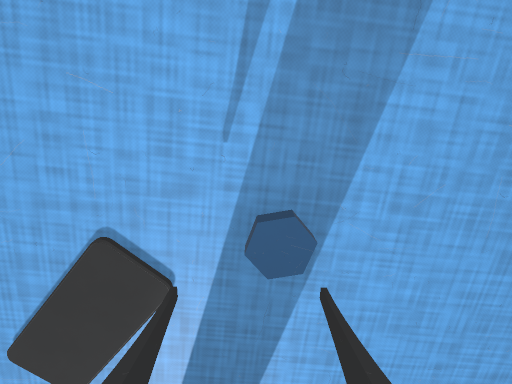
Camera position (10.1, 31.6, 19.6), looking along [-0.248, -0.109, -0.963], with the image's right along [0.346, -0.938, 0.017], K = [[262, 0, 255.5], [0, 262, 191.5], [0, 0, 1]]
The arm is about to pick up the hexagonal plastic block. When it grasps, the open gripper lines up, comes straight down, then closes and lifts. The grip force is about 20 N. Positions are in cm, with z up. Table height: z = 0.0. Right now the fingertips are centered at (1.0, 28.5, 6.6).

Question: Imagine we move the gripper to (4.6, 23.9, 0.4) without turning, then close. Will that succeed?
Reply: No.
